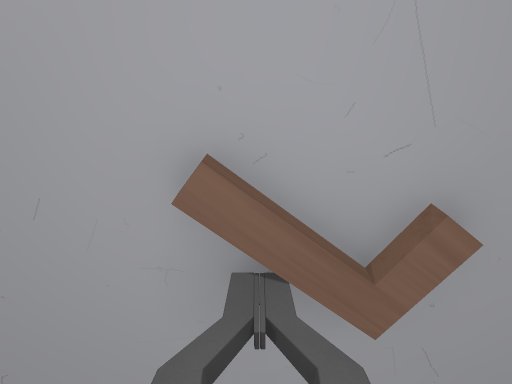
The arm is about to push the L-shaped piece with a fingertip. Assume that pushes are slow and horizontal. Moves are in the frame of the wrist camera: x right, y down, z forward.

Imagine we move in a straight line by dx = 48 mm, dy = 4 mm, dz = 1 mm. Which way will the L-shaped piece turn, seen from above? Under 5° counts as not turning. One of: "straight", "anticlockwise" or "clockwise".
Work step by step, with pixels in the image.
The push goes from (259, 281) to (371, 290).
In the image, it goes mostly right.
The center of mass is at (329, 253).
The push's line passes below the center of mass.
Pushing right, below the center of mass, turns it counterclockwise.
Answer: anticlockwise
